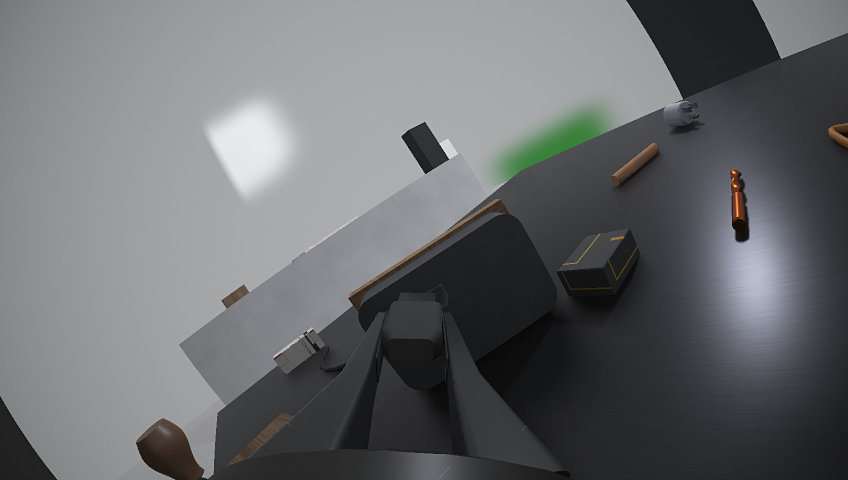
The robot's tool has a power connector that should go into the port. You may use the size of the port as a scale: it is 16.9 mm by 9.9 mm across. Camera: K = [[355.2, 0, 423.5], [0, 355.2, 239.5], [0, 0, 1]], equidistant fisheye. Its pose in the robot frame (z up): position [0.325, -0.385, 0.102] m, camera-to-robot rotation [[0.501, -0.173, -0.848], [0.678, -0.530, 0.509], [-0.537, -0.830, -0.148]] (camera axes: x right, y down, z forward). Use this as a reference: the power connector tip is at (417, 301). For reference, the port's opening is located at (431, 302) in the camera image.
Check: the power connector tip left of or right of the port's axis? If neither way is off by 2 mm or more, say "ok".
left
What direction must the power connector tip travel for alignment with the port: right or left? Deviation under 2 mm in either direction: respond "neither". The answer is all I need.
right
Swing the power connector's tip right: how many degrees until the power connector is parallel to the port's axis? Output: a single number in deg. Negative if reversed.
-8
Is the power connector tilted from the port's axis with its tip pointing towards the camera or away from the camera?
towards
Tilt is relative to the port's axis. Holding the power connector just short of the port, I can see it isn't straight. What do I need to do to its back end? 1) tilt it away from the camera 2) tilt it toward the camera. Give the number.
2
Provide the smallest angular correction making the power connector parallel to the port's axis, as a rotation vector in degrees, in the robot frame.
[0, 0, 9]
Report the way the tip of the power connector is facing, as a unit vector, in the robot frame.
[-0.78, 0.63, 0.00]
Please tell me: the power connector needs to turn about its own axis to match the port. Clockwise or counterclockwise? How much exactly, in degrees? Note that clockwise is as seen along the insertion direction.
counterclockwise, 33 degrees
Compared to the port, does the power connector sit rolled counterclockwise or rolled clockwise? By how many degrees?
clockwise, 33 degrees
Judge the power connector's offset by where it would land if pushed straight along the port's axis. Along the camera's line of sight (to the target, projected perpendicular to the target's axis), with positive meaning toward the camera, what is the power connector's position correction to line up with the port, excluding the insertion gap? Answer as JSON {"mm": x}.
{"mm": -6.0}
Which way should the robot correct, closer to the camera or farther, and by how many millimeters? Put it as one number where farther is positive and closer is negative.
+6.0 mm
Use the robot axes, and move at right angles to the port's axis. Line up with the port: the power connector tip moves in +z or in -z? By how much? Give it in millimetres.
-z, 7.6 mm
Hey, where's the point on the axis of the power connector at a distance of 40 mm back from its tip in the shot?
(412, 339)
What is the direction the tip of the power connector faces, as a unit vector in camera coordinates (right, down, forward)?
[0.03, -0.20, 0.98]
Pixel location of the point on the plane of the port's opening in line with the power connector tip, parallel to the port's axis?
(416, 295)
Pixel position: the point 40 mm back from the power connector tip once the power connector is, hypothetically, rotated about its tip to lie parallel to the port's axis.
(425, 332)
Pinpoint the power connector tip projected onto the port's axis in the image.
(434, 308)
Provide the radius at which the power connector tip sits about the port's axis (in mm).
9.0 mm
